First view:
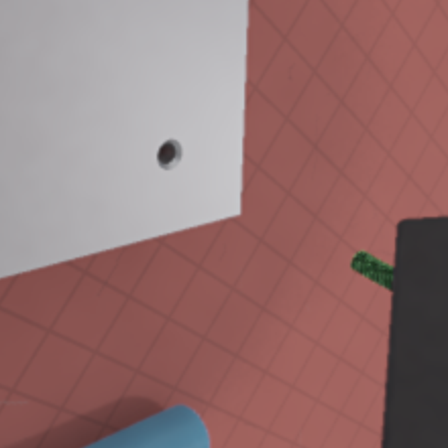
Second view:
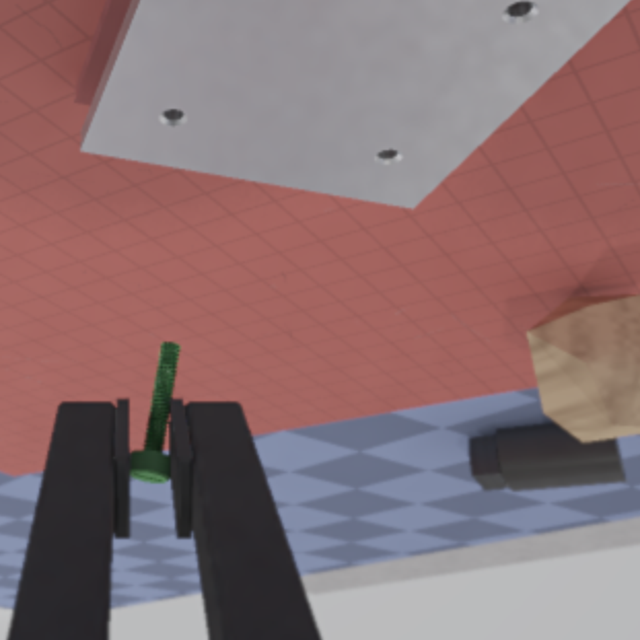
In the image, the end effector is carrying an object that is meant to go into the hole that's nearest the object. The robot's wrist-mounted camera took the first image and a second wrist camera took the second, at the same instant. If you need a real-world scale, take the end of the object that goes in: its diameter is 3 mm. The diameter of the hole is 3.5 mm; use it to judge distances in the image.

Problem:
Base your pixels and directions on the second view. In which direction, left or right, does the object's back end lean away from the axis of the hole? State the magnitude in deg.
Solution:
Left, 8.1°
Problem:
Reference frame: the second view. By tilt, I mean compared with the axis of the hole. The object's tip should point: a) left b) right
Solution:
a
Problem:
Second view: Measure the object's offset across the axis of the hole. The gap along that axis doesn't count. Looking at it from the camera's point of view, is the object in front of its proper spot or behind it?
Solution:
front
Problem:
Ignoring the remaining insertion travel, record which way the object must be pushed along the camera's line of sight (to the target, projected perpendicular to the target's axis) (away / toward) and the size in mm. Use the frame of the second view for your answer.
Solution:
Away, 6.1 mm
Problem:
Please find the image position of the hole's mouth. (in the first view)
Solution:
(169, 154)
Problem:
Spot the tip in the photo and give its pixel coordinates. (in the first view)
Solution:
(357, 259)
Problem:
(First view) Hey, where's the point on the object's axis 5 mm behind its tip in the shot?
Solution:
(388, 276)
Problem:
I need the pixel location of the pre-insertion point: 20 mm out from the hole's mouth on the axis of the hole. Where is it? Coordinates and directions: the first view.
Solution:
(260, 189)
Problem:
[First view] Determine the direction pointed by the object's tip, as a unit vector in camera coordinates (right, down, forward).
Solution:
[-0.79, -0.42, 0.44]
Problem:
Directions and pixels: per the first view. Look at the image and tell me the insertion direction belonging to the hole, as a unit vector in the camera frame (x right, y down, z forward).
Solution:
[-0.80, -0.31, 0.52]
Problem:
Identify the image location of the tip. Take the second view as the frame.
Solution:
(171, 345)
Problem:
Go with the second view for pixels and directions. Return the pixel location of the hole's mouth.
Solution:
(173, 117)
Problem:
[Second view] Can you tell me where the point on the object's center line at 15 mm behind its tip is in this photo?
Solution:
(153, 447)
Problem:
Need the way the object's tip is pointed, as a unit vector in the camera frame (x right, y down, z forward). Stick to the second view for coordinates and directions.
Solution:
[0.18, -0.86, 0.49]
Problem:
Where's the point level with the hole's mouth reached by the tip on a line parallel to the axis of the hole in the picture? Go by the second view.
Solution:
(175, 96)
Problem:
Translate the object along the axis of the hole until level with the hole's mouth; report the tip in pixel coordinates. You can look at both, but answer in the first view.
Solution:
(137, 170)
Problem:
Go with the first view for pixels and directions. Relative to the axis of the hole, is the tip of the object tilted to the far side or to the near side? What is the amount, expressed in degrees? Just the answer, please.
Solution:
Near side, 5.5°
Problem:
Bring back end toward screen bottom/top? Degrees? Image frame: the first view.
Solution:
Toward screen top, 6.0°
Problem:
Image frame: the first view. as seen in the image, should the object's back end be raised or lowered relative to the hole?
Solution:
it should be raised.
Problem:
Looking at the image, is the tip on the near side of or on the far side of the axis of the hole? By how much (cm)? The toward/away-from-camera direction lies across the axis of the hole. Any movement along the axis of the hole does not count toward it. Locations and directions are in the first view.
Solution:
Near side, 0.46 cm
